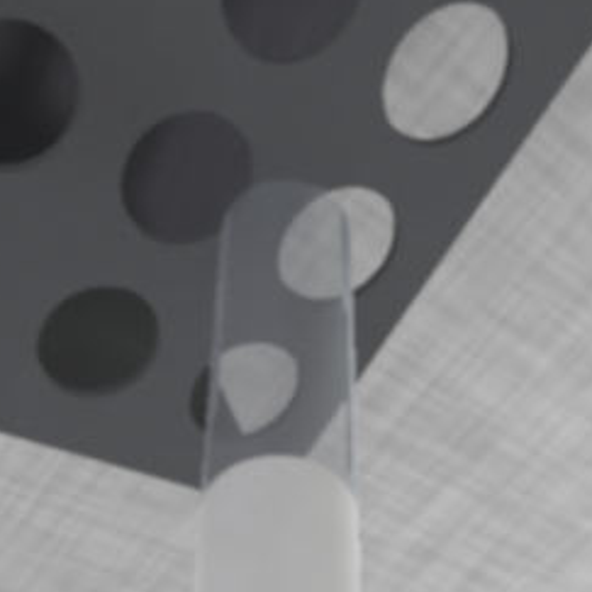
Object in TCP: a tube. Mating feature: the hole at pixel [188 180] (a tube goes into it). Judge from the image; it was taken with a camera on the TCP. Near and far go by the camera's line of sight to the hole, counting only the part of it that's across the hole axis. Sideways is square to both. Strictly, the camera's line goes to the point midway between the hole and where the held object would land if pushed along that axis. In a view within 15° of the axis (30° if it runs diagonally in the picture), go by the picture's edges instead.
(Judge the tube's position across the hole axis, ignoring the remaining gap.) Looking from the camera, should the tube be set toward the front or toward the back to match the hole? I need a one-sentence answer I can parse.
It should be set toward the front.

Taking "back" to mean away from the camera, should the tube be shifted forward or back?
forward

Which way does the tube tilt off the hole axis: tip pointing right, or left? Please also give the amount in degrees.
Right, 17°

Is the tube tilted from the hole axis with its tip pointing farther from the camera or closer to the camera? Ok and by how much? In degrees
Farther, 10°

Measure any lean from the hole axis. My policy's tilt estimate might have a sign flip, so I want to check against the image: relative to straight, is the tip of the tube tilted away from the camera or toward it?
The tip is tilted away from the camera.

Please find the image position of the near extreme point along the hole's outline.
(155, 123)

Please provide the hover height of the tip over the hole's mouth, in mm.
12.0 mm

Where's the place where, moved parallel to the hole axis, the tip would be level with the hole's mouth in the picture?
(259, 190)

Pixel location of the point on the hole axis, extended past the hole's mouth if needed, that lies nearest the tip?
(213, 228)

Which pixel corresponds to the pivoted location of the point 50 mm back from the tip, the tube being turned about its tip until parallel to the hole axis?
(420, 472)

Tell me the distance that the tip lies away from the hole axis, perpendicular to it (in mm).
11.0 mm
